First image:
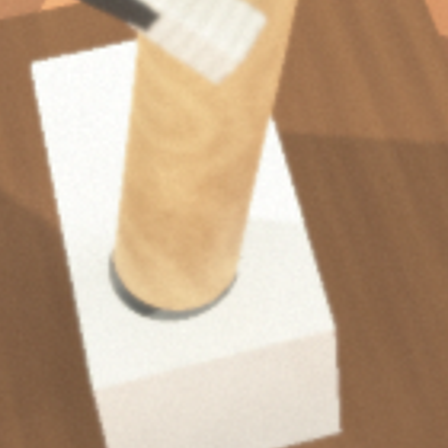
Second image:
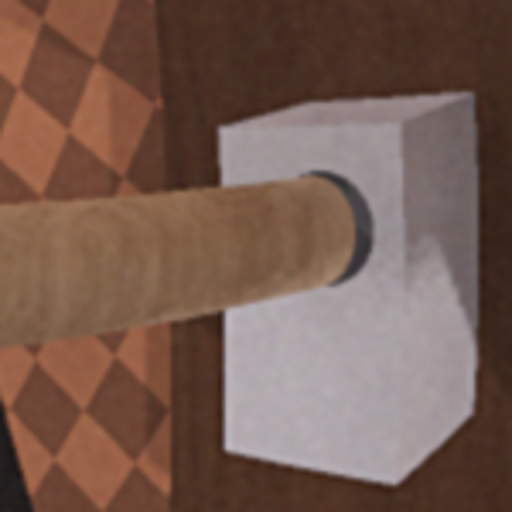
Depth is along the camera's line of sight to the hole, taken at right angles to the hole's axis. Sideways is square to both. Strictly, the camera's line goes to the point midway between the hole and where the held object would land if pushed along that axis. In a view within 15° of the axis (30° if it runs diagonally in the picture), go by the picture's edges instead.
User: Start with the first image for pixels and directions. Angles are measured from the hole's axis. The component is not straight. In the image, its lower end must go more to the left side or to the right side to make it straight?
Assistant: right
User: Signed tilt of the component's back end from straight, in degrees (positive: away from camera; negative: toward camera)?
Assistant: -6°
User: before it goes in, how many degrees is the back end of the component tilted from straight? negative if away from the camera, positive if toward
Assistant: +6°
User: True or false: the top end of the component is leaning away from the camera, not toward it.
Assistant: False
